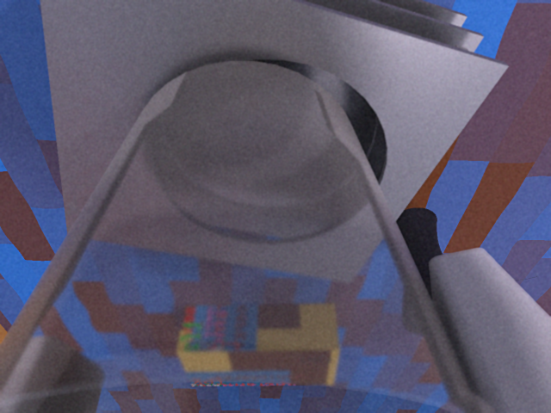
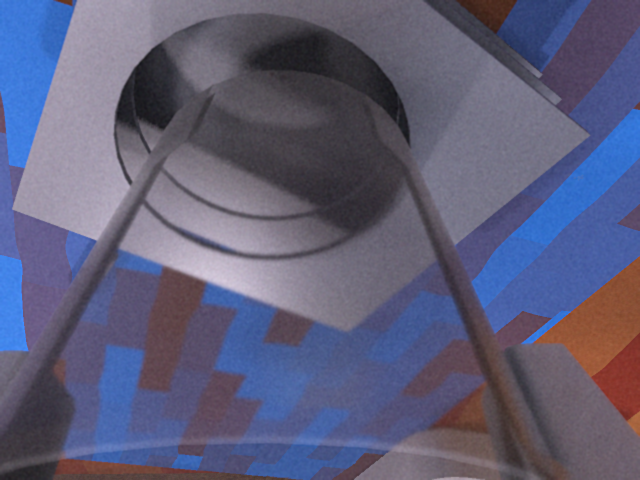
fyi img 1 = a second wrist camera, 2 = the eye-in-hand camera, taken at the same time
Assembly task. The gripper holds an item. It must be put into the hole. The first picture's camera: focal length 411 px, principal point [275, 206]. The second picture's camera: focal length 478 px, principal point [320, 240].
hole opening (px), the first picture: [269, 170]
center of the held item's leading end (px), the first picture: [246, 165]
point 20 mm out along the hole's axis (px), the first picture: [268, 229]
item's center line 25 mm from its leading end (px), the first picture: [242, 245]
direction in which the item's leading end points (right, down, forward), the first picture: [-0.02, -0.71, 0.70]
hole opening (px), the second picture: [266, 163]
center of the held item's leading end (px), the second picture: [286, 191]
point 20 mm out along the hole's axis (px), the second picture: [261, 231]
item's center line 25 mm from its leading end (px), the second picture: [281, 285]
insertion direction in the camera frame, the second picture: [-0.04, -0.71, 0.70]
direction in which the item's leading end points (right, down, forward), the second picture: [-0.02, -0.71, 0.70]
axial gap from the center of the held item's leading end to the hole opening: 3 mm
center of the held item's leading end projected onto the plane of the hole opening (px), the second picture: [286, 183]
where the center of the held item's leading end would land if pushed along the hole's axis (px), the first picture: [247, 158]
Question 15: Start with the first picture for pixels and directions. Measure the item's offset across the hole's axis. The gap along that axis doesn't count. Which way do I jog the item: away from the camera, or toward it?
away
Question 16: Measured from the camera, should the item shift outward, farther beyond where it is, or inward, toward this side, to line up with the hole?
Outward
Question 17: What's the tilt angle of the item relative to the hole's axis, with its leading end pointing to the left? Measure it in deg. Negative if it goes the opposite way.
1
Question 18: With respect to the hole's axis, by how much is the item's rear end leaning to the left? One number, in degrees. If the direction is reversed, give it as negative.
-1
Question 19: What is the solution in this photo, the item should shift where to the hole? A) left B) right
B
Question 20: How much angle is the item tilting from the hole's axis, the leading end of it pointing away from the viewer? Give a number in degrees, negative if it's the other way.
0
